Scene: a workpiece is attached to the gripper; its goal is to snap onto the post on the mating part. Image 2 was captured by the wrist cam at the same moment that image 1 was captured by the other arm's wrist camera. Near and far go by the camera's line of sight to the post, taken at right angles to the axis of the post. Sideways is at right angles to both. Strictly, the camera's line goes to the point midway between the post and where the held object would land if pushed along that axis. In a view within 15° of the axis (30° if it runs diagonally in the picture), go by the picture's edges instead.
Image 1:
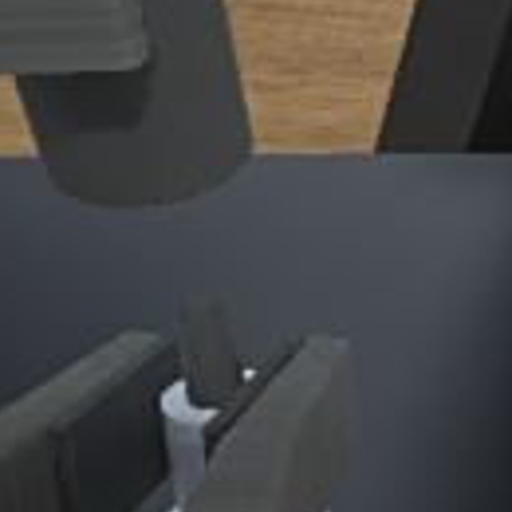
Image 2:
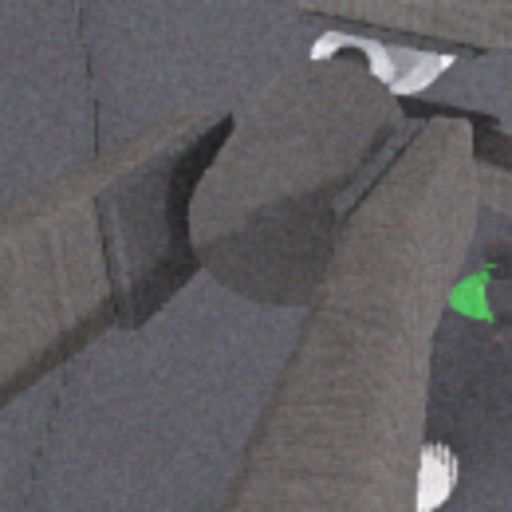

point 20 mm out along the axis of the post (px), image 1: [165, 109]
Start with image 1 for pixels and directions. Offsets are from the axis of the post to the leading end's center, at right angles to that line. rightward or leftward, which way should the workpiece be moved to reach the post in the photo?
rightward
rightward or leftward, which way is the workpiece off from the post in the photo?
leftward
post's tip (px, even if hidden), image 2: [324, 86]
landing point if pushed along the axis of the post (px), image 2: [376, 87]
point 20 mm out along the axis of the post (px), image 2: [265, 131]
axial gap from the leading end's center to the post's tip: 18 mm
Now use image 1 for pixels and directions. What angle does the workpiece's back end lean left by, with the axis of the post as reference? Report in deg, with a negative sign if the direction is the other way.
4
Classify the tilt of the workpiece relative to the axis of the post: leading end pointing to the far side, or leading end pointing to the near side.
far side
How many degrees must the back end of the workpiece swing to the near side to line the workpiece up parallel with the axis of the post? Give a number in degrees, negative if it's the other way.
-11
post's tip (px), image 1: [200, 301]
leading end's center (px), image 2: [330, 127]
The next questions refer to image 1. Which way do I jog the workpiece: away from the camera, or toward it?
away
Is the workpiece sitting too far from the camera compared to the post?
No
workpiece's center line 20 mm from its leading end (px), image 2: [303, 185]
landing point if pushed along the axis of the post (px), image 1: [186, 332]
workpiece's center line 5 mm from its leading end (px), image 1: [138, 105]
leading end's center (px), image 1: [152, 155]
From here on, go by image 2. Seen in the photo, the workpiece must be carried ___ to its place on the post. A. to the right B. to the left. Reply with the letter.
B
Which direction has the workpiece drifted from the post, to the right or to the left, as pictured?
It has drifted to the right.
